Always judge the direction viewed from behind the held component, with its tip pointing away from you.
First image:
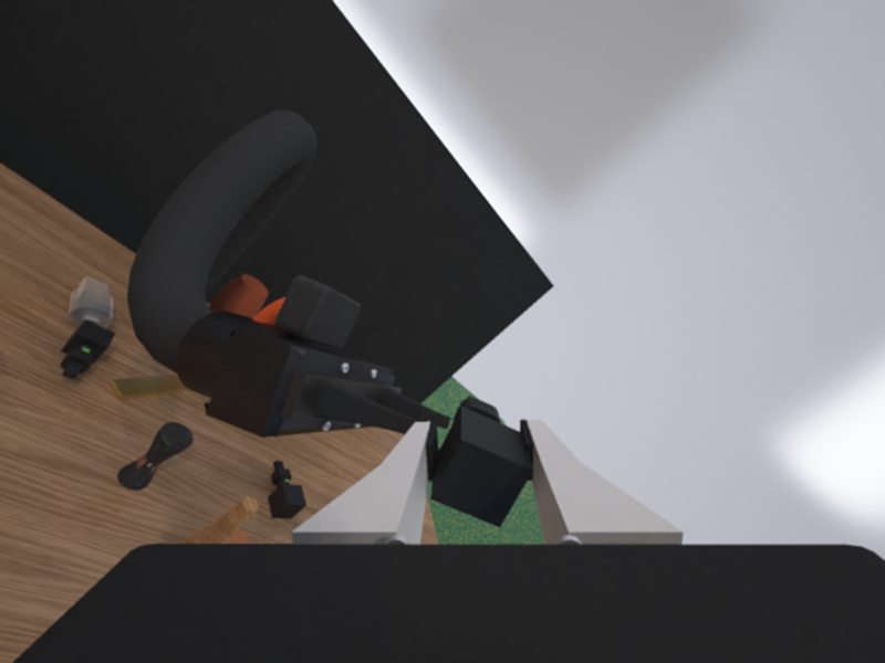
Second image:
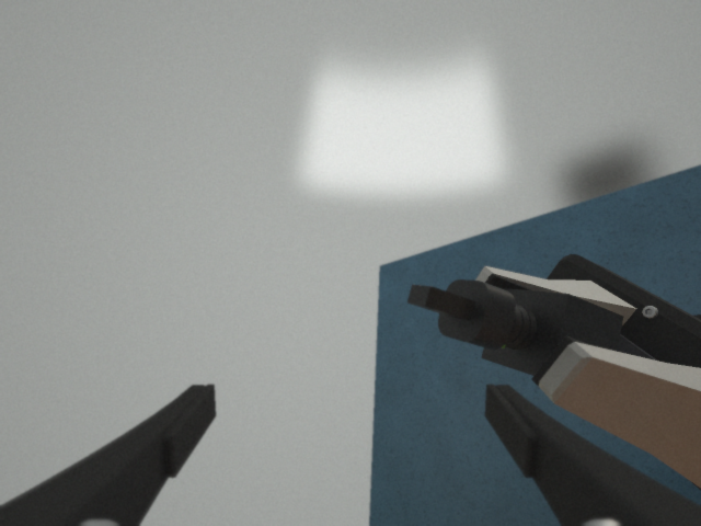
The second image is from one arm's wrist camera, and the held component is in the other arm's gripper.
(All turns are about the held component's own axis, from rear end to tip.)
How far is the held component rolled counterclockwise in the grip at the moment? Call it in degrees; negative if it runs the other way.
-27
